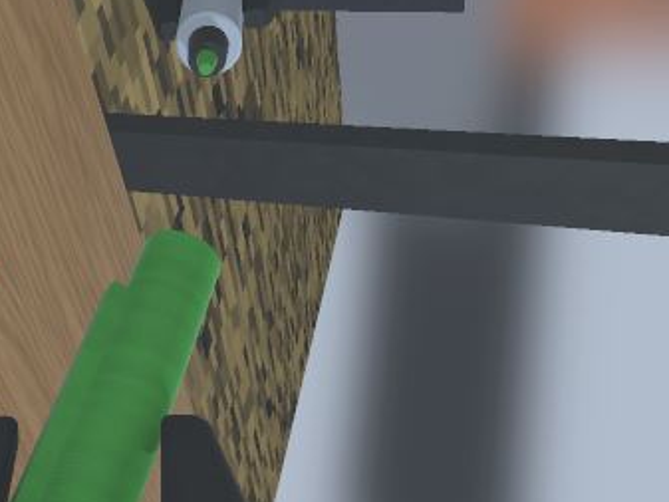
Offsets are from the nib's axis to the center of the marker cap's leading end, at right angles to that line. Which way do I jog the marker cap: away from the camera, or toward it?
toward

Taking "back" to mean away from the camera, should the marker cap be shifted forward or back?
forward

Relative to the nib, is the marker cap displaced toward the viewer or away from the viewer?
Away from the viewer

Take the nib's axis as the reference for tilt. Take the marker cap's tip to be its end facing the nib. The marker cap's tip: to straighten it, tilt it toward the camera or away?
Away, by 17°.

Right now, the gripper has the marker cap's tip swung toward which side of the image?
Right

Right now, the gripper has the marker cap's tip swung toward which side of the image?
Right

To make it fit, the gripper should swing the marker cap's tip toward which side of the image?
Left
